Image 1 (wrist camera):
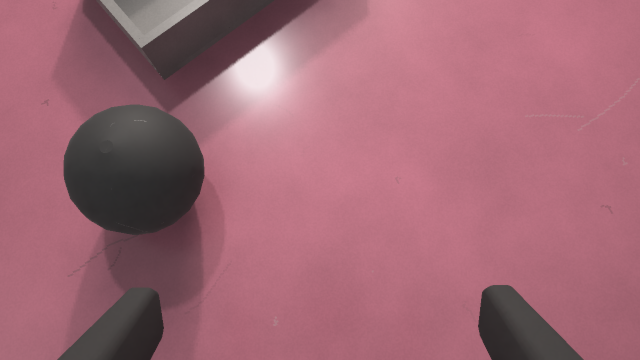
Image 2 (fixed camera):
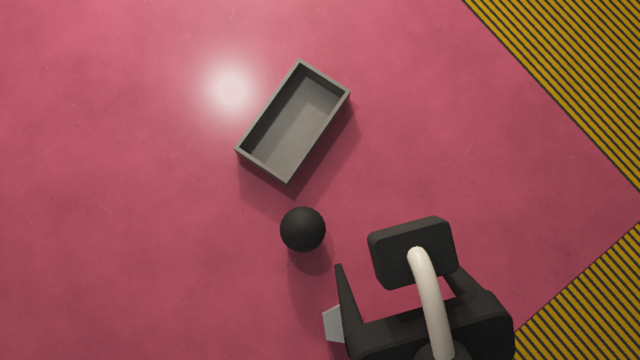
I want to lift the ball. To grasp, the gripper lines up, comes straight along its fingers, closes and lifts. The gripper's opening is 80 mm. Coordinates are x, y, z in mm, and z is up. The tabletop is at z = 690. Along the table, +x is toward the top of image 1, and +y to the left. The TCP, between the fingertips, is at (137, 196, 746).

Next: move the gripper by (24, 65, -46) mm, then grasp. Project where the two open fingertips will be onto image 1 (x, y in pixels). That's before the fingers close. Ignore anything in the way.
(39, 243) and (253, 241)

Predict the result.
A finger catches its edge, and pushes it aside.

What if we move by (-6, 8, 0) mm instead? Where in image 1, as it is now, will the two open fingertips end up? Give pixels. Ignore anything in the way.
(128, 337) and (451, 335)

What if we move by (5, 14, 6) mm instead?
(96, 291) and (428, 289)

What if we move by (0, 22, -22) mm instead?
(117, 311) and (382, 309)

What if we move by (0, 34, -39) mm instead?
(105, 311) and (341, 309)
